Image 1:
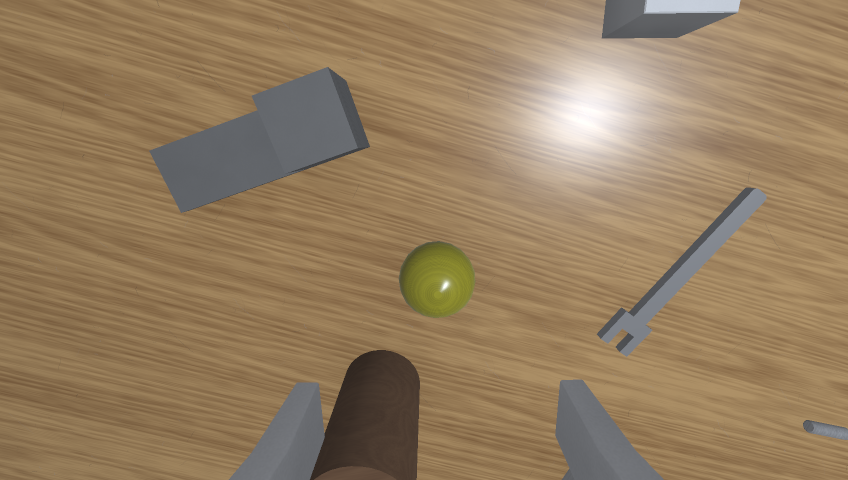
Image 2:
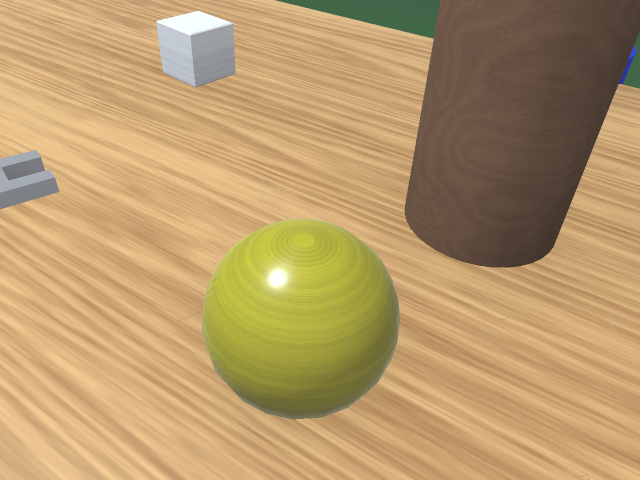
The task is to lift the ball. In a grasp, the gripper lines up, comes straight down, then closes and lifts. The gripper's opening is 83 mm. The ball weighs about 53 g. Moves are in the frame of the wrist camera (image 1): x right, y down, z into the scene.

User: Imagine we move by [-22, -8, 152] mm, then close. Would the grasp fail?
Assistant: Yes.

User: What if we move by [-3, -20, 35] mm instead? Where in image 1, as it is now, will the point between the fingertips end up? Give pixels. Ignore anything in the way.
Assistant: [430, 330]

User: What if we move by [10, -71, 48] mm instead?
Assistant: [456, 217]

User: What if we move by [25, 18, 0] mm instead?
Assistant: [509, 461]

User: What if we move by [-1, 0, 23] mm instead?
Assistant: [434, 384]

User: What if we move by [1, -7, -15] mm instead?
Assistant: [444, 411]

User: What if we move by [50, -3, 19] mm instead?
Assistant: [560, 381]

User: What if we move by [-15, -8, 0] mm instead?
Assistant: [397, 388]
